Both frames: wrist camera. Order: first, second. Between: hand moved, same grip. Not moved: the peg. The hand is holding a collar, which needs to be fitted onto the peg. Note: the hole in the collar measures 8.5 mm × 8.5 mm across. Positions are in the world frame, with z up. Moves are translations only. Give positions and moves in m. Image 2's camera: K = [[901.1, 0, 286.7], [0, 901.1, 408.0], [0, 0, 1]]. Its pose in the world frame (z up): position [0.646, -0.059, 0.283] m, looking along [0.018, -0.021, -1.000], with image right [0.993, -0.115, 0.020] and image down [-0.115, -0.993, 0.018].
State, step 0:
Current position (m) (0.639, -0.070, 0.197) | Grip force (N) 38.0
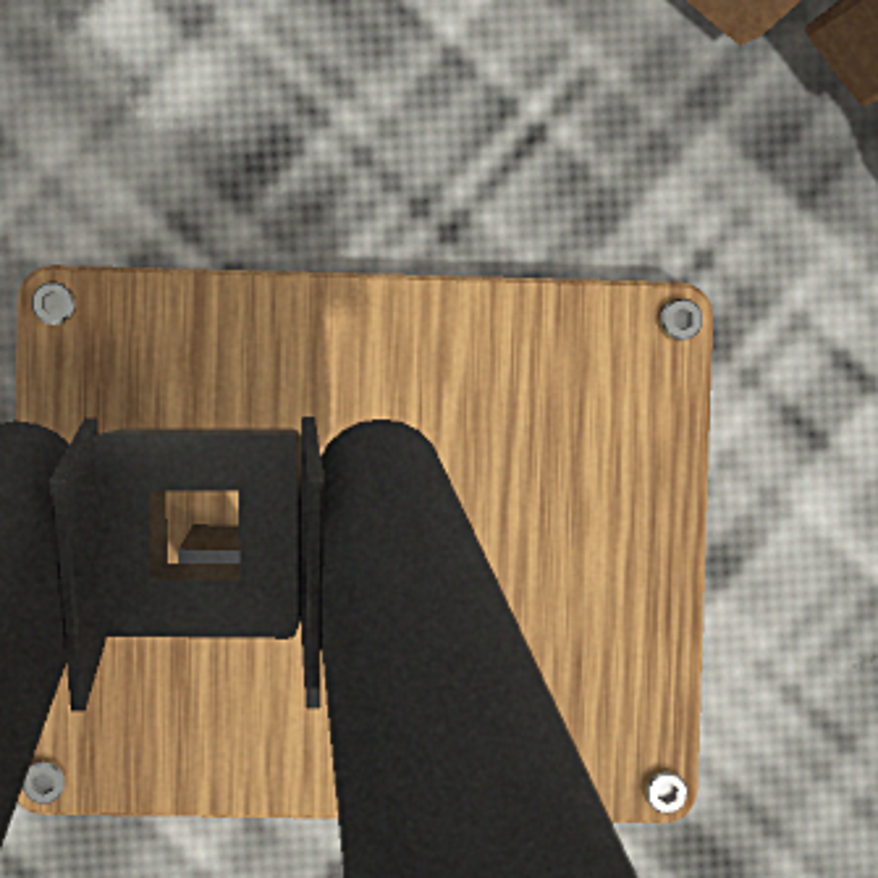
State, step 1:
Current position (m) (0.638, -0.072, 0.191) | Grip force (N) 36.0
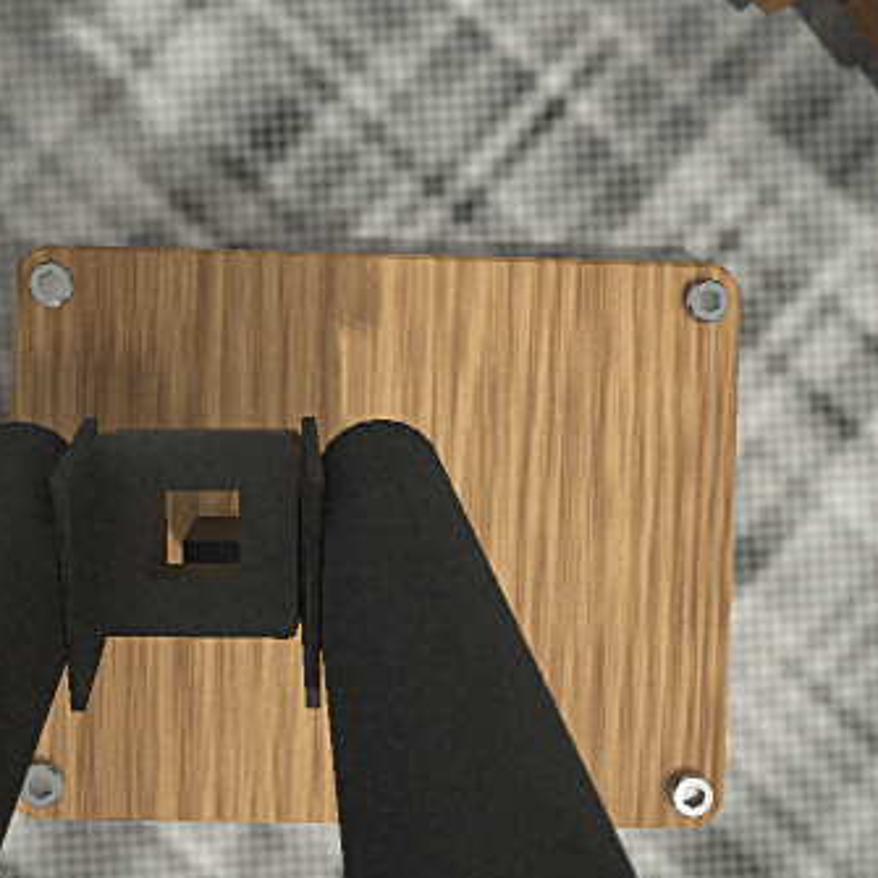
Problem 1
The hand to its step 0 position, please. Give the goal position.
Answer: (0.639, -0.070, 0.197)
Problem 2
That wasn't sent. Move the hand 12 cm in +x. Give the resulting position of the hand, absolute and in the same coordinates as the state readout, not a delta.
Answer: (0.758, -0.072, 0.191)
